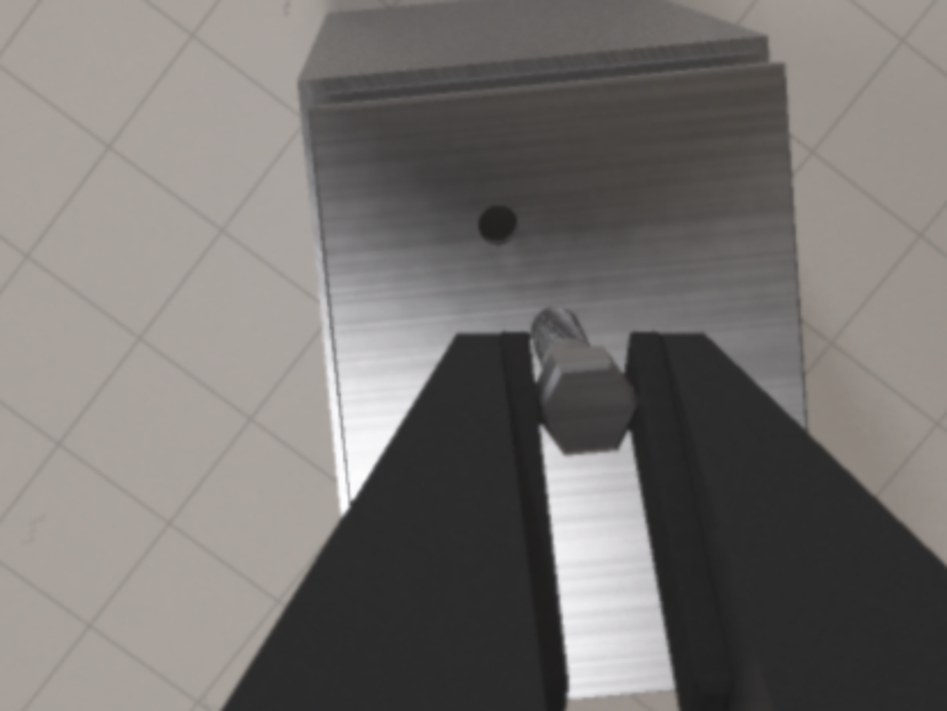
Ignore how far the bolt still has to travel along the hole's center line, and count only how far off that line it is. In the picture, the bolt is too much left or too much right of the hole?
Too much right

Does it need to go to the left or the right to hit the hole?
left

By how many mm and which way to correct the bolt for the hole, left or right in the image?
1.4 mm left
